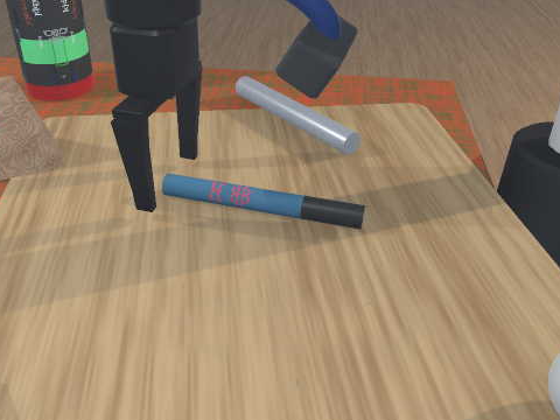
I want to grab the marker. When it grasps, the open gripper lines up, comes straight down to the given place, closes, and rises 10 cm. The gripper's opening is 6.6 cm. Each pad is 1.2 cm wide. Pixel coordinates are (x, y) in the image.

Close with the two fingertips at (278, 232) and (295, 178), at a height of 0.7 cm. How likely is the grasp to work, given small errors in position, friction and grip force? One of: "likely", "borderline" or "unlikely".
likely
